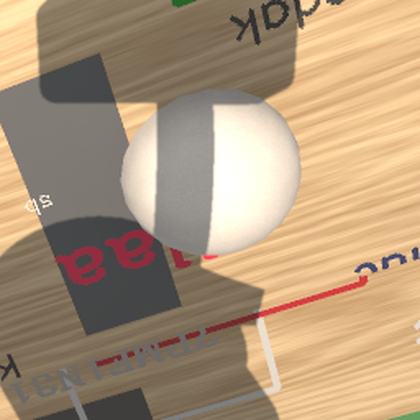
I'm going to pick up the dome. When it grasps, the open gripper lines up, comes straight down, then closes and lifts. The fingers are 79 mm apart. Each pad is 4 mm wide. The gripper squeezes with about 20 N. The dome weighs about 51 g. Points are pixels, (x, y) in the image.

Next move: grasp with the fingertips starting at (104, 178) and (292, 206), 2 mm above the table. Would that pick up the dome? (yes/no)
yes
